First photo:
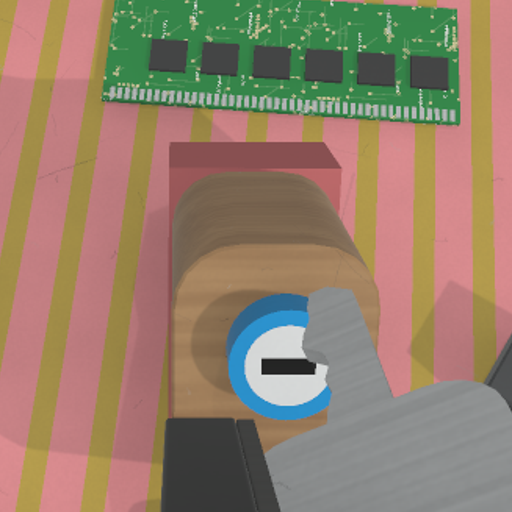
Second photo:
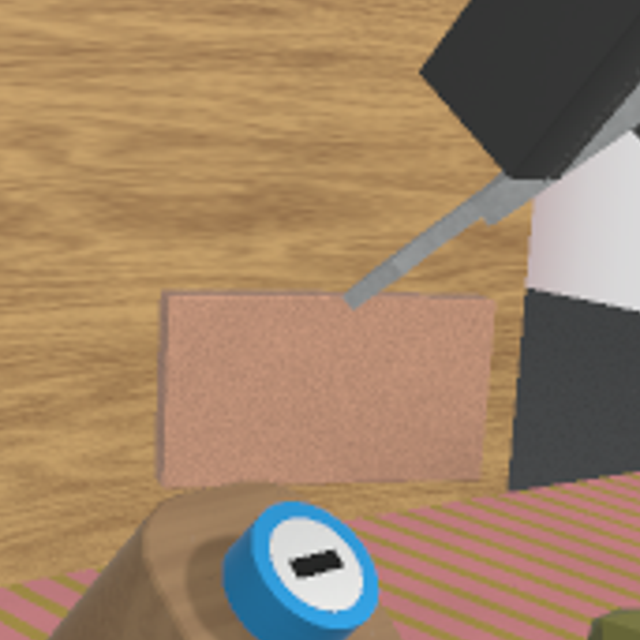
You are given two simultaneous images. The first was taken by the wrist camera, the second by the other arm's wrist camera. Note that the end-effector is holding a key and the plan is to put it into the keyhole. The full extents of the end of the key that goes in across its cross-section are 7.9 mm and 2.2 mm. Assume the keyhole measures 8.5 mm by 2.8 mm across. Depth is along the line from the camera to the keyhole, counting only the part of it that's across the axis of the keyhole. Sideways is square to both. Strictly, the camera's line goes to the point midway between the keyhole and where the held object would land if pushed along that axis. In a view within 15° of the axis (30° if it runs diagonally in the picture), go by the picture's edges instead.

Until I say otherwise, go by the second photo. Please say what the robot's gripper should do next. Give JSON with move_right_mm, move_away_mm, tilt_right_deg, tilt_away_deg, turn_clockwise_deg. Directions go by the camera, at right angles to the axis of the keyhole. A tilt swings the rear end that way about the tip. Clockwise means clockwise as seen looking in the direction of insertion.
{"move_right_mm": 19.3, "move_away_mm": -9.4, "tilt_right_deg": -9, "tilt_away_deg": 2, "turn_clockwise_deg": 26}

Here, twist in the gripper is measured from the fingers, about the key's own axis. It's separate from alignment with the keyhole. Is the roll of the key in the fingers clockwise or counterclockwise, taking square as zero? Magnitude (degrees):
counterclockwise, 26°
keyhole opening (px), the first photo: (288, 366)
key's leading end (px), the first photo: (321, 296)
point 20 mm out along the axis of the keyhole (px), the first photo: (303, 424)
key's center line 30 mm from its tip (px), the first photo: (368, 443)
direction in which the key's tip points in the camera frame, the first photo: [0.00, -0.49, 0.87]
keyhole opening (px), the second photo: (316, 564)
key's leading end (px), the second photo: (351, 299)
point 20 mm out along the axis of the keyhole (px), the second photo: (406, 475)
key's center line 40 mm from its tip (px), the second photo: (597, 121)
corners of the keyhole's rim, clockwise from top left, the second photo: (287, 560), (334, 548), (345, 567), (298, 579)
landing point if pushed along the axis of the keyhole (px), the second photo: (239, 427)
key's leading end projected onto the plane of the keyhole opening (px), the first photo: (297, 236)

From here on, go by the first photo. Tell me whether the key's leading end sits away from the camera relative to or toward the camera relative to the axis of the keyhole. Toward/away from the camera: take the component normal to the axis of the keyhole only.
toward

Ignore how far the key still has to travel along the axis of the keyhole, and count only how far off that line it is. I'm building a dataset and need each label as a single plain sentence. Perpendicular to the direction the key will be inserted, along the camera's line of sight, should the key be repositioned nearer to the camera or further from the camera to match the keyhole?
It should be repositioned further from the camera.

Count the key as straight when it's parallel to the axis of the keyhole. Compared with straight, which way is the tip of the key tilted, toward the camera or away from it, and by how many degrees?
Toward the camera, 10°

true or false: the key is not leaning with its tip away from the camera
true
